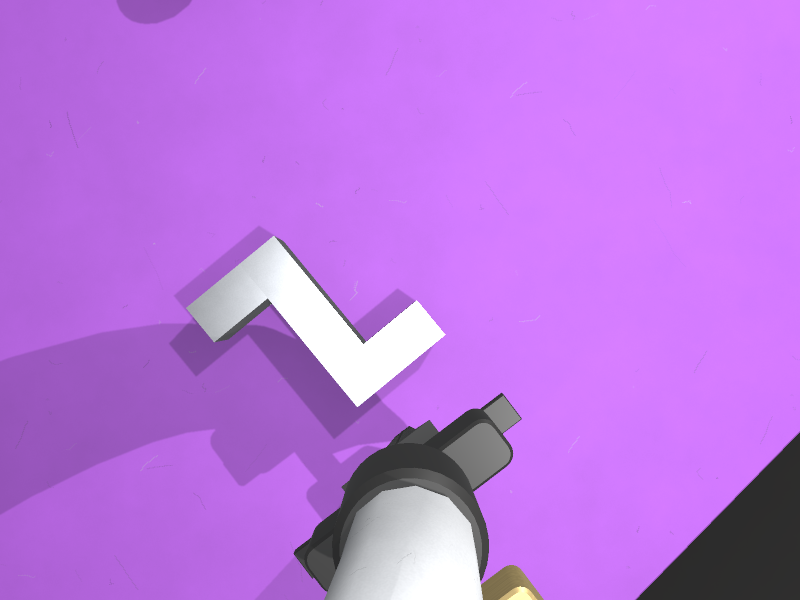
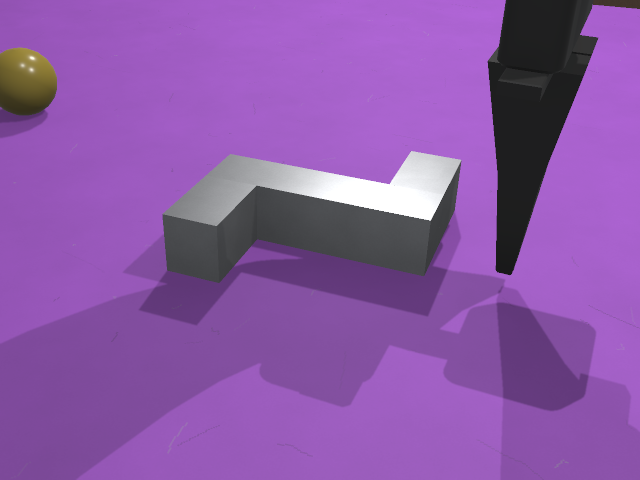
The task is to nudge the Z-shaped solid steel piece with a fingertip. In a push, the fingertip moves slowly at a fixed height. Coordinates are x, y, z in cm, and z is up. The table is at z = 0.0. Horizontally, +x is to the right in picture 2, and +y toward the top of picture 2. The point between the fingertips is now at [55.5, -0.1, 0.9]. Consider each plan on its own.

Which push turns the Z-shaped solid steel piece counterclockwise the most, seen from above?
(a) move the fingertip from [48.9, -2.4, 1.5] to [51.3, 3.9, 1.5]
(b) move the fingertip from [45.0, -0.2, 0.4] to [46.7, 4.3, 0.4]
(a)

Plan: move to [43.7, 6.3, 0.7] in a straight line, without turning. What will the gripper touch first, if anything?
The Z-shaped solid steel piece

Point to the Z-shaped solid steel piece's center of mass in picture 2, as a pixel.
[322, 212]

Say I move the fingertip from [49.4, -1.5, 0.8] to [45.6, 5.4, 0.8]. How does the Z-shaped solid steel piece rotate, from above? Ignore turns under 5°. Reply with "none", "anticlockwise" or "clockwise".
anticlockwise

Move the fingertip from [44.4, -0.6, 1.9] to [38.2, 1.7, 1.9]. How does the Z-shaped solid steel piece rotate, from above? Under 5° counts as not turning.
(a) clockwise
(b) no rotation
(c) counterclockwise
a

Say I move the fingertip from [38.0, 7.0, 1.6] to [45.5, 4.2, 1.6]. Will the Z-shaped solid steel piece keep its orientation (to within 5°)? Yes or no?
Yes

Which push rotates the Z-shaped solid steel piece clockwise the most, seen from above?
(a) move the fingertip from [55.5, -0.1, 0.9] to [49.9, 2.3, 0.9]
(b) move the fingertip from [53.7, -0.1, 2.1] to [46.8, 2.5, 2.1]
(b)

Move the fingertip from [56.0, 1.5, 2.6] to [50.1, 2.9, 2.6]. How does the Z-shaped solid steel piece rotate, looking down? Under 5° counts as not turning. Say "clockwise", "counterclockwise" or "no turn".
no turn

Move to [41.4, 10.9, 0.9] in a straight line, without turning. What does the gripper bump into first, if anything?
The Z-shaped solid steel piece

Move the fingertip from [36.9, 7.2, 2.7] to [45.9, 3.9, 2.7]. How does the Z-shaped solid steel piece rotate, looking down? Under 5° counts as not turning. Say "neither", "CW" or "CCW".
neither

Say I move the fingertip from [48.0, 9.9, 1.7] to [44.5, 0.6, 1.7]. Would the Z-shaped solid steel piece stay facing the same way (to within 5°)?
No
